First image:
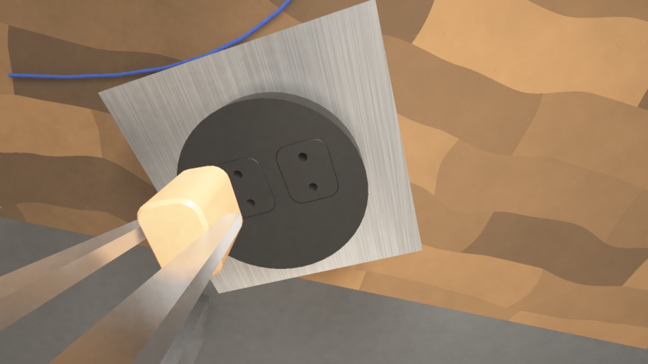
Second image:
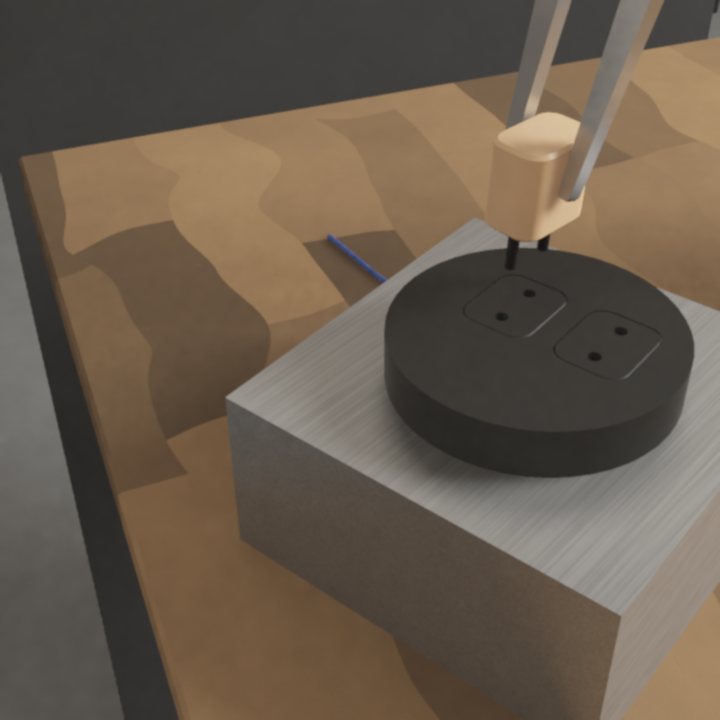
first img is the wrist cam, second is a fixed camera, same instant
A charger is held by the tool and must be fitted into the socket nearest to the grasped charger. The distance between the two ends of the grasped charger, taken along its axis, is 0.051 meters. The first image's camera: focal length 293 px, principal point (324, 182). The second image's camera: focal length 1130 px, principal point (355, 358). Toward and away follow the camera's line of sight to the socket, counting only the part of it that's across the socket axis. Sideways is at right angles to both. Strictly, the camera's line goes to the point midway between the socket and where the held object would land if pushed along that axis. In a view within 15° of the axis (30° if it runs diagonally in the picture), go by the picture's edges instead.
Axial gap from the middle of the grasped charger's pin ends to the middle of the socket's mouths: 13.9 mm

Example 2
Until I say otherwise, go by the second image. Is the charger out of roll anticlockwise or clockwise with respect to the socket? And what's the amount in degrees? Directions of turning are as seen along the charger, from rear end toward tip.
Clockwise, 7°

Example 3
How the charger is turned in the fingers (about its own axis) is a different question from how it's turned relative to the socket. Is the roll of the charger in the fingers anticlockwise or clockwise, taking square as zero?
Anticlockwise
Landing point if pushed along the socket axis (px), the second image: (523, 289)

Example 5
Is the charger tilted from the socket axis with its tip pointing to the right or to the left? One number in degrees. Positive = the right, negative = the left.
-2

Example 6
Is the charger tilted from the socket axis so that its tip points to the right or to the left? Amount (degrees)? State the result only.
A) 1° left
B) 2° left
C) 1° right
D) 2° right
B
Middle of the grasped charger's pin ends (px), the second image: (526, 258)
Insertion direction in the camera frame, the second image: [0.01, 0.79, 0.61]
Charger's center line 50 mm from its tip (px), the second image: (544, 136)
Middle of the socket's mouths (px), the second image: (515, 304)
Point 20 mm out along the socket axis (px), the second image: (519, 259)

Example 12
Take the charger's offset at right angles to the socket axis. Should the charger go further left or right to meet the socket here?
left

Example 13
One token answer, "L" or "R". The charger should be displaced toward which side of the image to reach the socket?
L

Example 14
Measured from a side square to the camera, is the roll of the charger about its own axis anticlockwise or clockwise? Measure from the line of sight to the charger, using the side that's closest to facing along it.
Clockwise
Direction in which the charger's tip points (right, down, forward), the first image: [0.00, -0.40, 0.91]
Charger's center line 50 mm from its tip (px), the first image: (181, 242)
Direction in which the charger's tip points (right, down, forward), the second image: [-0.03, 0.79, 0.62]
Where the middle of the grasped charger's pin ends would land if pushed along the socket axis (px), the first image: (231, 174)

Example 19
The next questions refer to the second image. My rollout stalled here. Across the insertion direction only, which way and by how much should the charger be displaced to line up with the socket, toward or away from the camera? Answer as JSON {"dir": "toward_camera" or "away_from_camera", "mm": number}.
{"dir": "toward_camera", "mm": 10.6}

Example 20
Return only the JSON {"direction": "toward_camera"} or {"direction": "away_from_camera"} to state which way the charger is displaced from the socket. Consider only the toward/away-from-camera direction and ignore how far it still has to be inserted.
{"direction": "away_from_camera"}
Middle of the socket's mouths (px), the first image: (244, 189)
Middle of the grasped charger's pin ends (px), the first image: (223, 185)
